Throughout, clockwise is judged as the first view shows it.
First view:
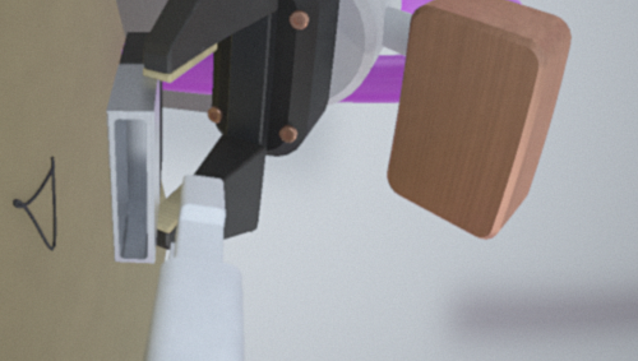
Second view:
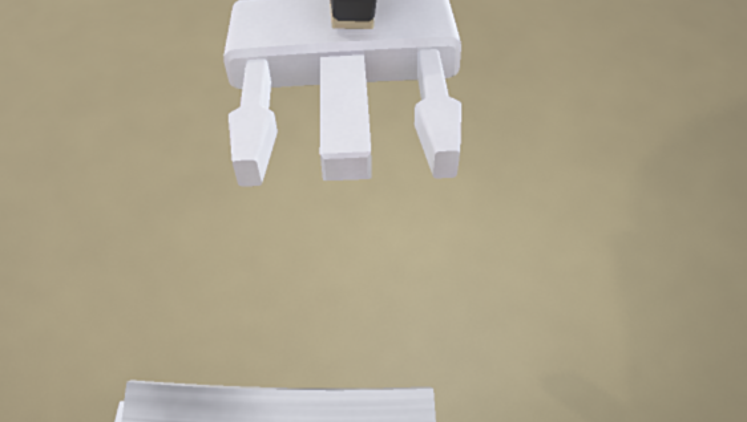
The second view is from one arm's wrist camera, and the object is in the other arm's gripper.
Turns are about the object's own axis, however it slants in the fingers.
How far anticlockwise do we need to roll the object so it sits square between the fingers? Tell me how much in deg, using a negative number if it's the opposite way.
7
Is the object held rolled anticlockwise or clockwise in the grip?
Clockwise
